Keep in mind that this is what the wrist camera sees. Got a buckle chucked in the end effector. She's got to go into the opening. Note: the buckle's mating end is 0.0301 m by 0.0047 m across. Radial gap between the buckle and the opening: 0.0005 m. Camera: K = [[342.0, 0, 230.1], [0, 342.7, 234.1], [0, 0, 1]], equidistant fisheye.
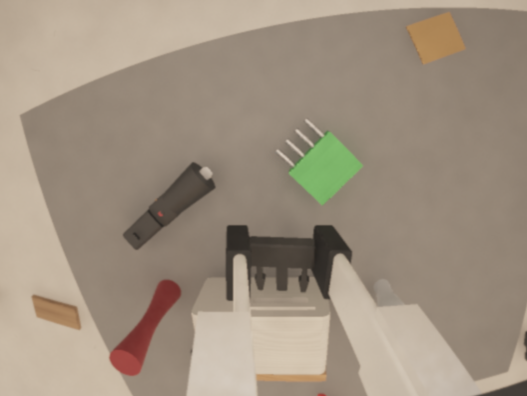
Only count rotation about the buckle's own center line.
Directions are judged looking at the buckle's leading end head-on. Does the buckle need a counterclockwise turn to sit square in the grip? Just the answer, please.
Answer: No
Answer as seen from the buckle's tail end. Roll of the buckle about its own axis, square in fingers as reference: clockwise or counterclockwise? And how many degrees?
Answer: Clockwise, 11 deg
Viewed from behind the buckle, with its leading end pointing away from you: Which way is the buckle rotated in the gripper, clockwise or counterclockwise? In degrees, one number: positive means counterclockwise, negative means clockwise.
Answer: -11
